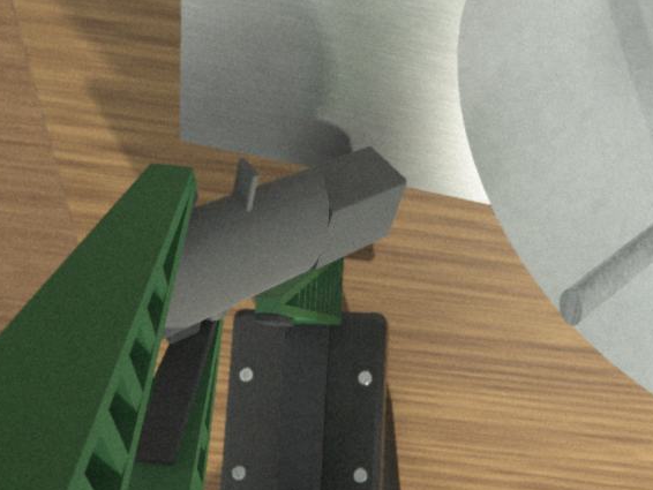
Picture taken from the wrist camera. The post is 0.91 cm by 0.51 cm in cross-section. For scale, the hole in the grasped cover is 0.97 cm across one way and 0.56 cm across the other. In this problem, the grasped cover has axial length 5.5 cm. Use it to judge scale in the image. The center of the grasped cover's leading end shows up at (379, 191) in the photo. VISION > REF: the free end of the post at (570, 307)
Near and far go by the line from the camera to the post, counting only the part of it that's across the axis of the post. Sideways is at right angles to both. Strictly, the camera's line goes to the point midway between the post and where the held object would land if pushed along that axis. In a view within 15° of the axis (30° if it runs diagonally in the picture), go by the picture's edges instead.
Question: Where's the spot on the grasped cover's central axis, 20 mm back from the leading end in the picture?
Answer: (297, 225)
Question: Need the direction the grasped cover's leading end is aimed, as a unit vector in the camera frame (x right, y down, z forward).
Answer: [0.67, -0.29, 0.68]
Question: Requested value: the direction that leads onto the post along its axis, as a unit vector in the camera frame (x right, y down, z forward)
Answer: [0.74, -0.44, 0.50]
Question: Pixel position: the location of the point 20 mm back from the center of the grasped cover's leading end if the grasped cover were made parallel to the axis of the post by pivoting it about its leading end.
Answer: (293, 240)
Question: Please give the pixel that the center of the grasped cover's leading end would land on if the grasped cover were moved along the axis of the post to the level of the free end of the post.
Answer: (409, 174)
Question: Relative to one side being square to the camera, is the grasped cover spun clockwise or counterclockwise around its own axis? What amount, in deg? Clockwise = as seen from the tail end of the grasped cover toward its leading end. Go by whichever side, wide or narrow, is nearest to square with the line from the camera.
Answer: 35° counterclockwise
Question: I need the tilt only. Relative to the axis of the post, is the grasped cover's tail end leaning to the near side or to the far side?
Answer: Near side
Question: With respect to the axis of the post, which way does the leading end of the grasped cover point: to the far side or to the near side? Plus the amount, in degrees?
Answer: 13° to the far side
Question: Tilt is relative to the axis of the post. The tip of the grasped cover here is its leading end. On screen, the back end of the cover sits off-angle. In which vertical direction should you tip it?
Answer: Down
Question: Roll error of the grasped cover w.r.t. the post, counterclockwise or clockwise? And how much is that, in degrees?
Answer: 7° clockwise
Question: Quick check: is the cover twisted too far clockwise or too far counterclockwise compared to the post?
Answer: clockwise
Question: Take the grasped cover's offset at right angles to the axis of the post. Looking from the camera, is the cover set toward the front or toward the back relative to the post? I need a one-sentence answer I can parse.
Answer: It is set toward the back.
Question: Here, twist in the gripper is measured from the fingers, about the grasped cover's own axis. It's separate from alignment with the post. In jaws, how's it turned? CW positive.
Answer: +4°
